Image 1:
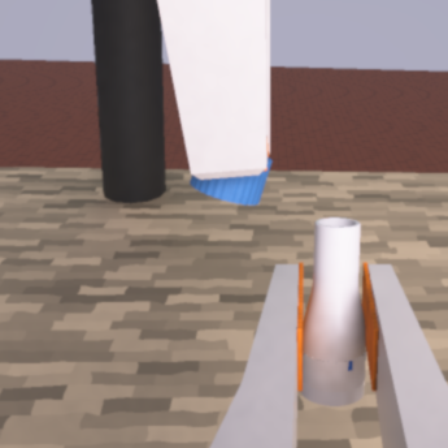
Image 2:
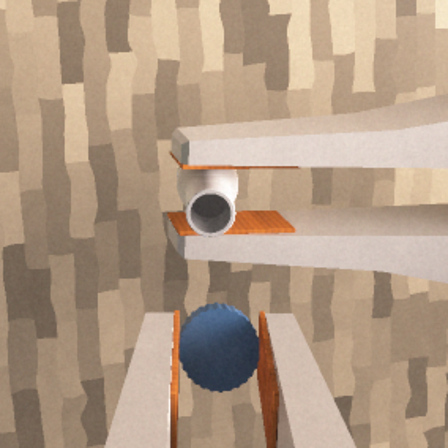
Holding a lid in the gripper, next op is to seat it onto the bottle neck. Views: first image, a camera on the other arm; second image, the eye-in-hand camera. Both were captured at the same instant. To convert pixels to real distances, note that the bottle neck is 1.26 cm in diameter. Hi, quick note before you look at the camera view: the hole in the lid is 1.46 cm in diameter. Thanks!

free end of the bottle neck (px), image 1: [337, 222]
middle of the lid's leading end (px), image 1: [224, 192]
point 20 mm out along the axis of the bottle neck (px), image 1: [340, 150]
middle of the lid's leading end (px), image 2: [217, 342]
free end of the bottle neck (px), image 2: [210, 213]
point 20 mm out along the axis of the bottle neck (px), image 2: [213, 236]
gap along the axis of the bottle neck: 8 mm
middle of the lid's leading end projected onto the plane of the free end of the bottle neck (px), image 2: [215, 328]
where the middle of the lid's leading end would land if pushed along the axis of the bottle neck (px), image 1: [224, 221]

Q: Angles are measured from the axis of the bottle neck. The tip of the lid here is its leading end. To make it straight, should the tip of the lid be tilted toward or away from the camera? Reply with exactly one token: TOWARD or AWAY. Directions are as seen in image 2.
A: TOWARD

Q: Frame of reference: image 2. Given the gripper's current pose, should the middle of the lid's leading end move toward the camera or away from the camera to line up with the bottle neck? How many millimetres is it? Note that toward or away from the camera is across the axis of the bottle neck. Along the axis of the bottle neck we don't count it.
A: 31 mm toward
